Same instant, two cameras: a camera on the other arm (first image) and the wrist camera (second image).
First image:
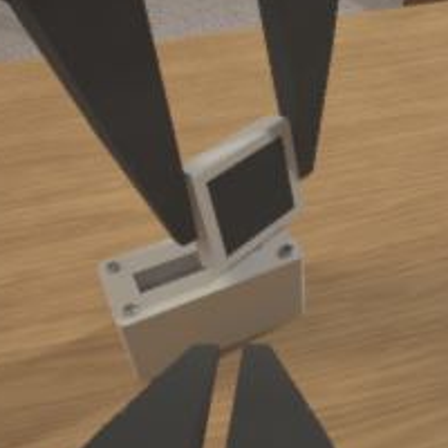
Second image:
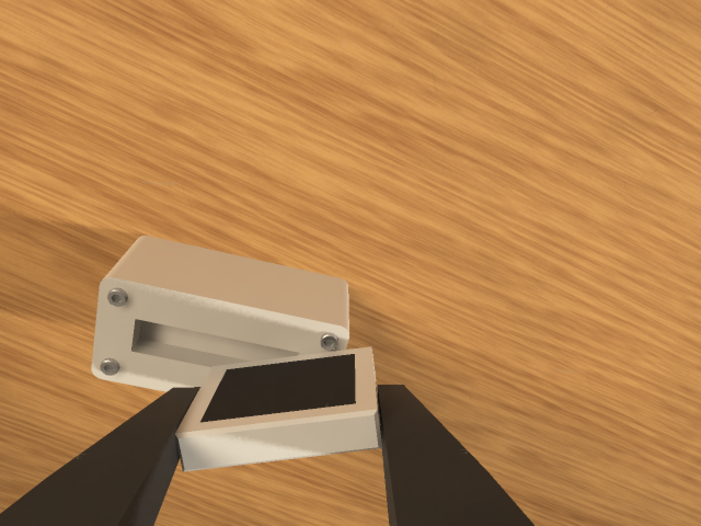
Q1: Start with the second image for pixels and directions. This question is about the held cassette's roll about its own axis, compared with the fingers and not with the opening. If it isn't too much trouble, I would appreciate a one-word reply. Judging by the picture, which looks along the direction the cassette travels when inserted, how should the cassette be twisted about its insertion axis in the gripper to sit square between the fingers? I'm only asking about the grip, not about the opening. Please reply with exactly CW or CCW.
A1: CW
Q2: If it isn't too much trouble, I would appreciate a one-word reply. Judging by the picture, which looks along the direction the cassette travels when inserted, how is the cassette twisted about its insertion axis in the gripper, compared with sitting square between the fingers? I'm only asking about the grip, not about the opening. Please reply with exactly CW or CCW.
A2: CCW
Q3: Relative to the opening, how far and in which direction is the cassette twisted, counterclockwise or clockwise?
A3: It's twisted 21° counterclockwise.
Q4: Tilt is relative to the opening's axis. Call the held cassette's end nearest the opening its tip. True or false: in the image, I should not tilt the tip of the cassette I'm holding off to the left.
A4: False
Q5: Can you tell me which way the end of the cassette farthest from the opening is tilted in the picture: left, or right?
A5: Left
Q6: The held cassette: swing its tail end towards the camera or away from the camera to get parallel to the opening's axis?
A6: Away
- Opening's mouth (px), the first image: [198, 260]
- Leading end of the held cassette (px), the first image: [255, 238]
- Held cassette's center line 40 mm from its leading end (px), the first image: [234, 147]
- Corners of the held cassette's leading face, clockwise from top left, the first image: [205, 266], [287, 206], [301, 211], [220, 273]
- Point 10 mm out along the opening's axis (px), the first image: [194, 241]
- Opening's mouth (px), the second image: [215, 352]
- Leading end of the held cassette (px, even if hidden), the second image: [294, 370]
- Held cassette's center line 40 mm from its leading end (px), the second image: [279, 438]
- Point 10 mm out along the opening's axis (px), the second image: [209, 370]
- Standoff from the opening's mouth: 1 mm
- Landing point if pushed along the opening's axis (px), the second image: [294, 368]
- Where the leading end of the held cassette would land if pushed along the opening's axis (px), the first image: [256, 240]
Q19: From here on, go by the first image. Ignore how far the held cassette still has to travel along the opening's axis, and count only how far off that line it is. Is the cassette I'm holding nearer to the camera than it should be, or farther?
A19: It's farther than it should be.
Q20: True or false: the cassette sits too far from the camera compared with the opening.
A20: True
